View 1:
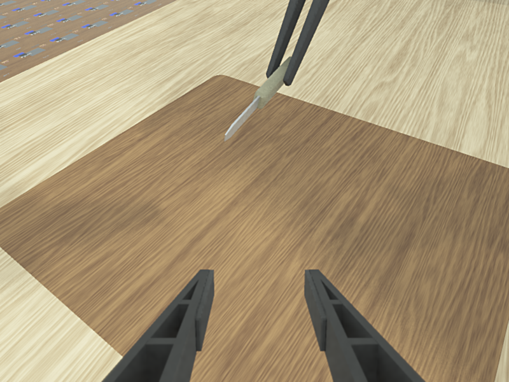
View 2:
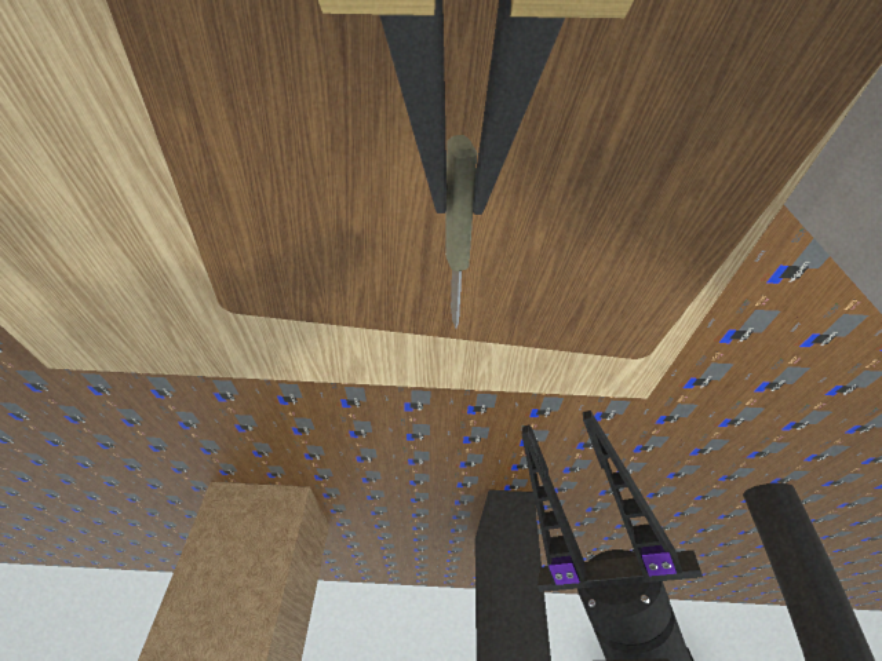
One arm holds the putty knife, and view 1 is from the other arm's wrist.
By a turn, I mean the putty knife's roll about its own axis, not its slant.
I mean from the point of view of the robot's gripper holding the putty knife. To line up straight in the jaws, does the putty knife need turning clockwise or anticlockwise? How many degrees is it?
Clockwise, 17 deg

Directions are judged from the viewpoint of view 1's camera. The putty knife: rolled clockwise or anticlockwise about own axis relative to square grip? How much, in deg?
Clockwise, 17 deg

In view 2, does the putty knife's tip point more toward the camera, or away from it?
Away

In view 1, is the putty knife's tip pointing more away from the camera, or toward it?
Toward
